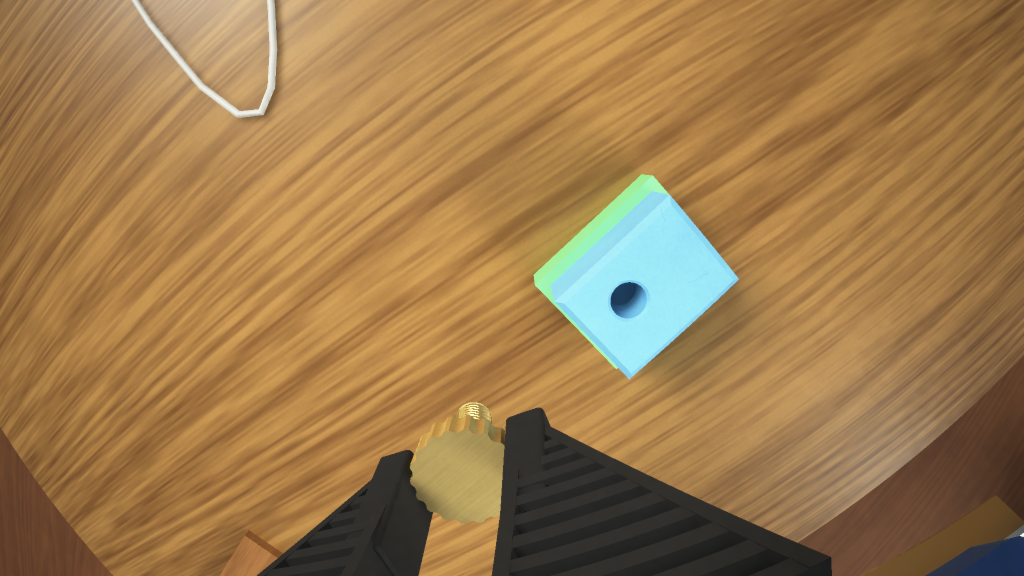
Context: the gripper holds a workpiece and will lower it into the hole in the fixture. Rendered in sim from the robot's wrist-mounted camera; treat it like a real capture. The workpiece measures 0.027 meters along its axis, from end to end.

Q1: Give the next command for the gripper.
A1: Tilt the workpiece's tail end 3 deg away from the camera, pivoting on its leading end. Shift the workpiece 40.7 mm right and 11.9 mm toward the camera. Then slide it straight in.
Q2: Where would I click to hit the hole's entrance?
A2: (629, 301)
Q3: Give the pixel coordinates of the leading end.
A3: (474, 417)
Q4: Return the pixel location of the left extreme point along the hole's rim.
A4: (611, 305)
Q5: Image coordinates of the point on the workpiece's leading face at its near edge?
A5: (470, 401)
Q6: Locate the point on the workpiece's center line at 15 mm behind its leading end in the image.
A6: (469, 448)
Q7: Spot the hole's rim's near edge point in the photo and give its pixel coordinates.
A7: (626, 283)
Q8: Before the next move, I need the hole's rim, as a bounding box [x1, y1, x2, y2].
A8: [610, 282, 647, 319]
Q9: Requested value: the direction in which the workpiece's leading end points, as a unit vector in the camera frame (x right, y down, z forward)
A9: [-0.01, -0.17, 0.98]
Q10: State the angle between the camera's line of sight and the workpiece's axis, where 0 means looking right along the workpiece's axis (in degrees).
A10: 24
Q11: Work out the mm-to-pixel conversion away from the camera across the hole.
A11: 3.8
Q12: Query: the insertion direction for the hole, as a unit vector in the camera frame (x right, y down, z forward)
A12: [0.00, -0.22, 0.97]
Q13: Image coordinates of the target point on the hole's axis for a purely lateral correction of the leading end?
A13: (651, 330)
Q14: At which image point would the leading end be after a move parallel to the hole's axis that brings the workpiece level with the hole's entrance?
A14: (481, 375)
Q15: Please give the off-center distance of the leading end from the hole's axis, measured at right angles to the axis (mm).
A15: 42.4
